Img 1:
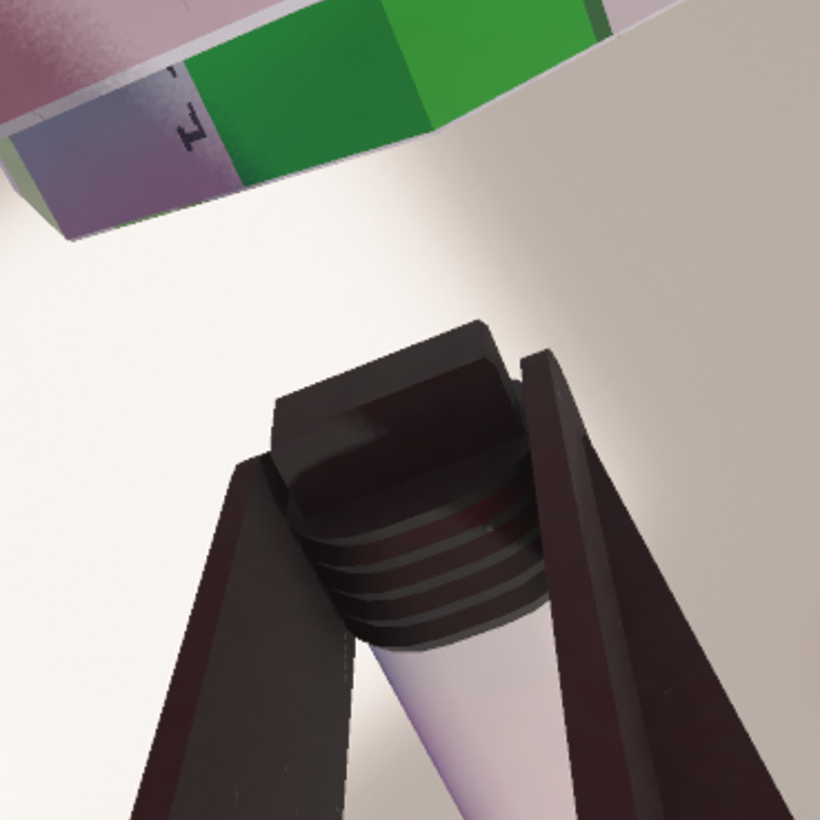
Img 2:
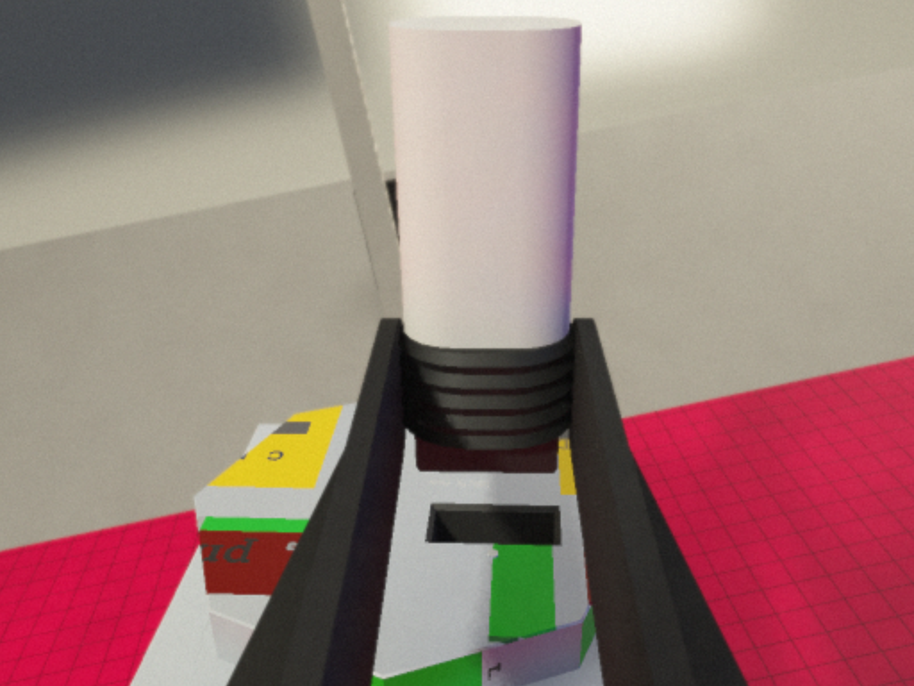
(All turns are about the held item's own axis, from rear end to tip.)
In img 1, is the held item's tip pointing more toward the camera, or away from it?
Toward
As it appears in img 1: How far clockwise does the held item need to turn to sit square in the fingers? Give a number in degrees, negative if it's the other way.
2
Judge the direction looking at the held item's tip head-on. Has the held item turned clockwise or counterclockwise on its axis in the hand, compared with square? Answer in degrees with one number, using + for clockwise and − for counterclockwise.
-2
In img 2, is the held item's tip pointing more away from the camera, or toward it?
Away
